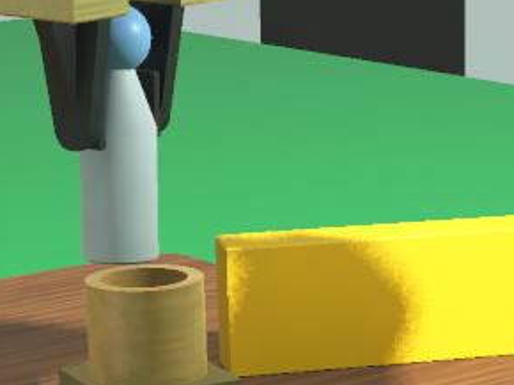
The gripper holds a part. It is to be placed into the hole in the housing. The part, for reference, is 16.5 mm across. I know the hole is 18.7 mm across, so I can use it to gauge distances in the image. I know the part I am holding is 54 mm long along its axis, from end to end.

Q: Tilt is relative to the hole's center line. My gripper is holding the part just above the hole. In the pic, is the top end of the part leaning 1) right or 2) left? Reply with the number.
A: 1
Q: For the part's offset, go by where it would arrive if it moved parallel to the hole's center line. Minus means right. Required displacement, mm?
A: -5 mm
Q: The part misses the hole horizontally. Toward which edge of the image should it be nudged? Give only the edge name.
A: right
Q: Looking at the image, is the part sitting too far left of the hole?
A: Yes
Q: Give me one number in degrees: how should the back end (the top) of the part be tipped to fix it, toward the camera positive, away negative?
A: +2°
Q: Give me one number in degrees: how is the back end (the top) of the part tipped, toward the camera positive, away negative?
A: -2°
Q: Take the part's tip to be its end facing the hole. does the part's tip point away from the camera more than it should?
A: no
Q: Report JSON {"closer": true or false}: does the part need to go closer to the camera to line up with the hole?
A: {"closer": true}
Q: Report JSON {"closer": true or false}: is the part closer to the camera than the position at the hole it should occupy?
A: {"closer": false}
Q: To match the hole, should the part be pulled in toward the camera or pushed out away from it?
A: Pulled in
